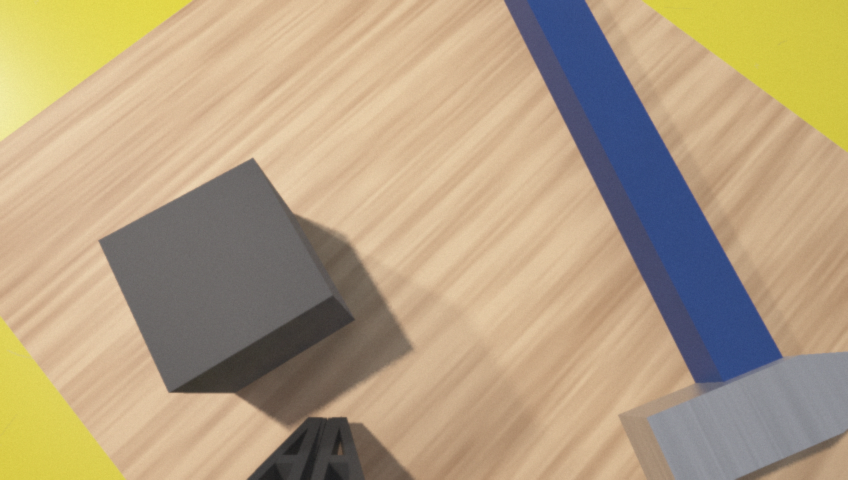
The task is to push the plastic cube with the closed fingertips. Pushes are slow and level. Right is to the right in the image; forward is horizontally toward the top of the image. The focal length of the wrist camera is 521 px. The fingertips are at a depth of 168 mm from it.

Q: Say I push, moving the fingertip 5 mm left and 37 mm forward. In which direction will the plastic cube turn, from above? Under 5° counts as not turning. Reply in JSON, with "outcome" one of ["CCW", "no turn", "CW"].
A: {"outcome": "CCW"}

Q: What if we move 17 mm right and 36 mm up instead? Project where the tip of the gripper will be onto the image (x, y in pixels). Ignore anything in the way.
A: [370, 429]

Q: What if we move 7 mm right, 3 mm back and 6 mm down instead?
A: [352, 432]

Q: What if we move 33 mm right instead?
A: [429, 422]
